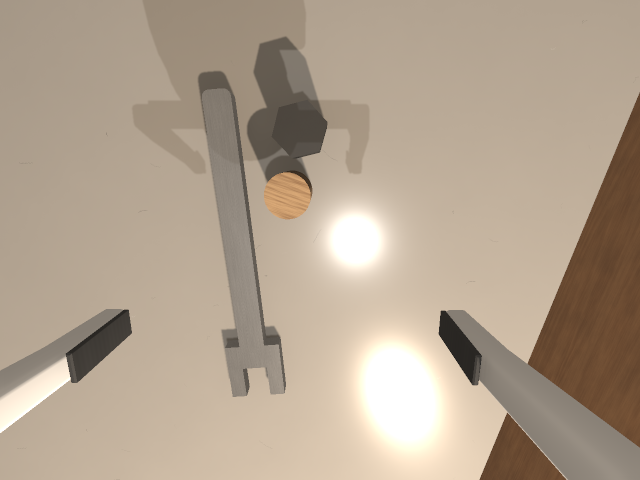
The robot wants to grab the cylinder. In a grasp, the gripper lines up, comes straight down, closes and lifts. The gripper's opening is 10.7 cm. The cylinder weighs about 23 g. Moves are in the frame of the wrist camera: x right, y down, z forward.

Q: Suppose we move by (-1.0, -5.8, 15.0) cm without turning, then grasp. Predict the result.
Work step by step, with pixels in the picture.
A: Open fingertips: (224, 202) and (358, 202)
Their height above the table: 1.7 cm
Way in: clear.
The fingers overlap it by 2.7 cm from their tips.
Width at the pads: 3.2 cm
Once gripped, the pads press on it about 15° from head-on.
Weight: about 23 g
Center of mass: (290, 193), 0.8 cm horizontally from the middle of where it's gripped
The pads can hold that.
Answer: It's held firmly, and lifts cleanly.
